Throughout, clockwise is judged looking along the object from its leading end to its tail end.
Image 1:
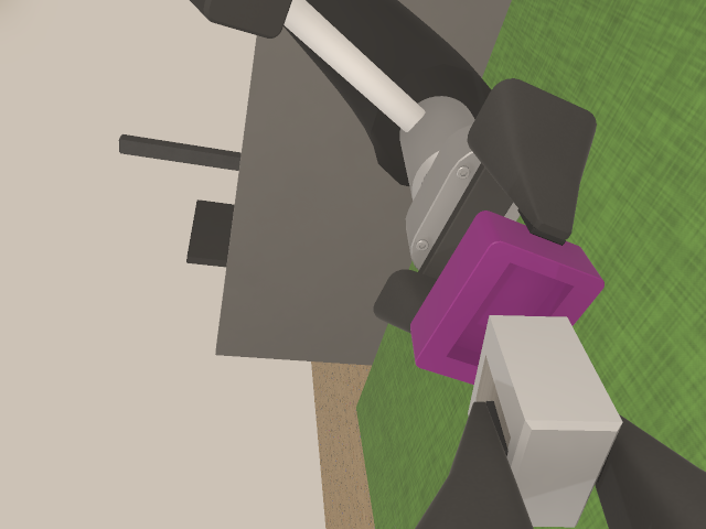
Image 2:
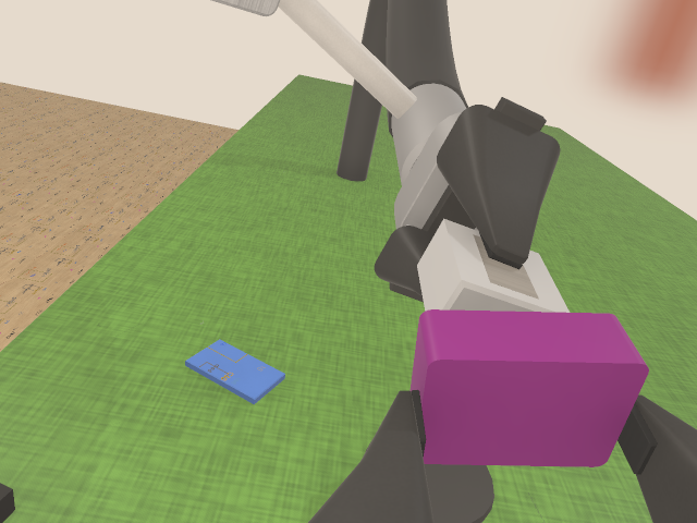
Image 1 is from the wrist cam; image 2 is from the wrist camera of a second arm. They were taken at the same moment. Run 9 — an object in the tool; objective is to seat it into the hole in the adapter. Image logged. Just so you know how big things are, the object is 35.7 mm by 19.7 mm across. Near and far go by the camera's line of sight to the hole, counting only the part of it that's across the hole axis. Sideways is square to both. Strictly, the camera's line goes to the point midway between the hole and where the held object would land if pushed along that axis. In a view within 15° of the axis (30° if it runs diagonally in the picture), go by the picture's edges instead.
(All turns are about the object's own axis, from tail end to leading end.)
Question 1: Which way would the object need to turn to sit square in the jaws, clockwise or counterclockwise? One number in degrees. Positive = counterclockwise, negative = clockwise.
-2

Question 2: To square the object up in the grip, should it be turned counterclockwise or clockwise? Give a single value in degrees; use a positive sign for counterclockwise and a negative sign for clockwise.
-2
